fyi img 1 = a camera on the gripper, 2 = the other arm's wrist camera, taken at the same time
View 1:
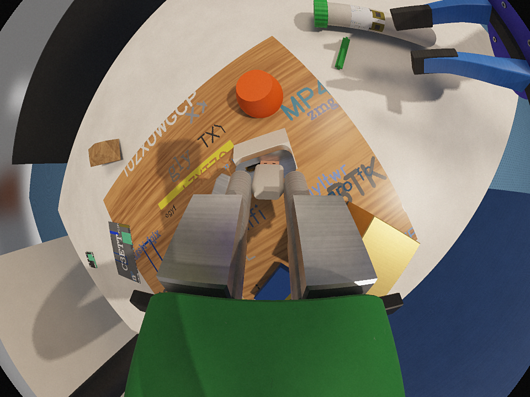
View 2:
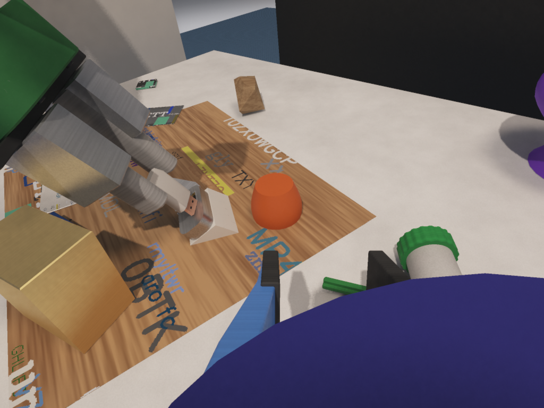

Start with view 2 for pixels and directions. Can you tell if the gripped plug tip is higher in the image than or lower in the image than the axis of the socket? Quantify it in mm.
lower, 5.8 mm
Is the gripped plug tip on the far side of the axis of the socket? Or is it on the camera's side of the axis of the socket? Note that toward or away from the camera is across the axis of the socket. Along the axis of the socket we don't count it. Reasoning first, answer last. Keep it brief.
View 2: leading end at (194, 208), socket at (193, 199)
View 1: leading end at (269, 163), socket at (254, 167)
Let g be the gap along the axis, d the offset away from view 2's camera, and s the offset downward in view 2
s ≈ 5.8 mm
In view 2 it looks -4.7 mm out along the axis: 0.88 g + 0.47 d - 0.01 s = -4.7
In view 1 it looks 11.0 mm across the axis (right is positive): -0.58 d + 0.81 s = 11.0
Solving: g = 0.5 mm, d = -10.9 mm
=> camera's side
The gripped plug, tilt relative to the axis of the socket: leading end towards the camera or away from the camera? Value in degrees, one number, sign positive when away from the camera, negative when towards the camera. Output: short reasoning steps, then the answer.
Leading end at (194, 208)
30 mm back along its center line: (162, 185)
If it were straight, that would be at (162, 186)
The difference has a component of 0.8 px away from the camera
At about 0.57 px/mm, that's 0.8 / 0.57 = 1.4 mm
Its rear end leans asin(1.4 / 30) = 3° that way, so its leading end points towards the camera
=> -3
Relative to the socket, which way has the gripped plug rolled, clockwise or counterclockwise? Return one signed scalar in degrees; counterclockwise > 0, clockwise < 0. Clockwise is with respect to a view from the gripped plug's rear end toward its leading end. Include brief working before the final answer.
Across its leading end, its midline runs from (192, 215) to (195, 201)
Matched to the socket, that would run from (194, 214) to (193, 203)
So it's rolled about 20° clockwise
=> -20
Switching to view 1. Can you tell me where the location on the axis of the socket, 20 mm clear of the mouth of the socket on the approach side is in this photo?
(253, 180)
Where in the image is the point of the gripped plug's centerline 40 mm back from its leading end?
(267, 194)
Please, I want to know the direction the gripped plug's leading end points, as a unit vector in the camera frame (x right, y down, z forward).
[0.06, -0.61, 0.79]
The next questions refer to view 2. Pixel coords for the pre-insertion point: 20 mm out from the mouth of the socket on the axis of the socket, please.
(174, 184)
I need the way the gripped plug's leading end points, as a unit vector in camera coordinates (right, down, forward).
[0.59, 0.55, 0.59]
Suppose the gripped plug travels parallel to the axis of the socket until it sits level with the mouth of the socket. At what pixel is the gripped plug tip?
(194, 209)
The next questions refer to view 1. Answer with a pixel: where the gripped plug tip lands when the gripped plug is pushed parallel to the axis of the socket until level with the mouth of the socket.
(269, 163)
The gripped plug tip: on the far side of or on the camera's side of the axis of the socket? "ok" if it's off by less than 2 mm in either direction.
camera's side
